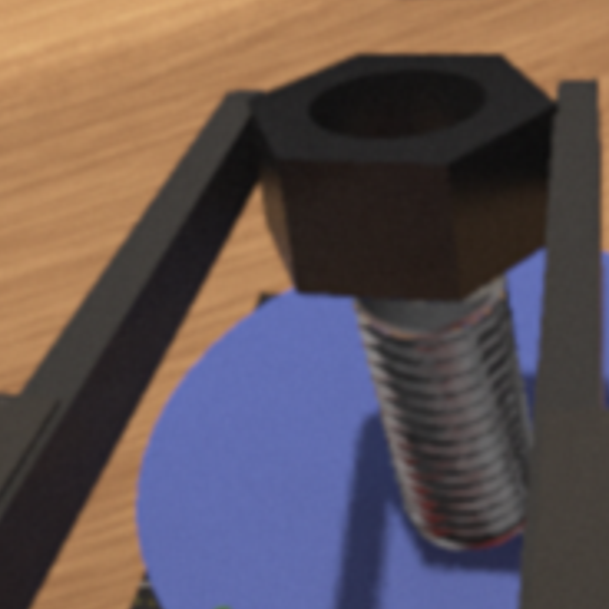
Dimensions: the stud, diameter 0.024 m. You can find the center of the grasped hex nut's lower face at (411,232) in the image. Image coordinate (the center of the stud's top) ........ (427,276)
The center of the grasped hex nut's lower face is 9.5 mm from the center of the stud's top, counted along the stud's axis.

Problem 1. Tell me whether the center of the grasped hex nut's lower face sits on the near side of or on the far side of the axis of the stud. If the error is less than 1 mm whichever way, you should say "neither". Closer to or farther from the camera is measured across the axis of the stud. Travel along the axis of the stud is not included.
neither

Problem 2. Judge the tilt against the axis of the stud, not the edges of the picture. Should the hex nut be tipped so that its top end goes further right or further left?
left

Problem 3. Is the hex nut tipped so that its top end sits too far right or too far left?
right

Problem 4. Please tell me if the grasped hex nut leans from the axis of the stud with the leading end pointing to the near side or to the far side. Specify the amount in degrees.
Near side, 13°

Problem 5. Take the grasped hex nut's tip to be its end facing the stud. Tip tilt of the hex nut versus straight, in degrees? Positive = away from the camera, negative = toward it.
-13°

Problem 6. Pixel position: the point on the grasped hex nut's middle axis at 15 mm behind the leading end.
(401,137)

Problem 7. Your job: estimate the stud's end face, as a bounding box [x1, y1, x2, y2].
[354, 228, 500, 328]

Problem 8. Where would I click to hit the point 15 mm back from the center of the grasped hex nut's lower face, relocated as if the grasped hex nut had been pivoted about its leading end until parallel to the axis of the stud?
(396,151)

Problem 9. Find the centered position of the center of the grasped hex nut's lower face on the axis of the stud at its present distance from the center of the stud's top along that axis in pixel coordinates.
(417,229)

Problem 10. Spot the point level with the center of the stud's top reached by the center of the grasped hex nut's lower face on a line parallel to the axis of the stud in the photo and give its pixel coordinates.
(421,279)
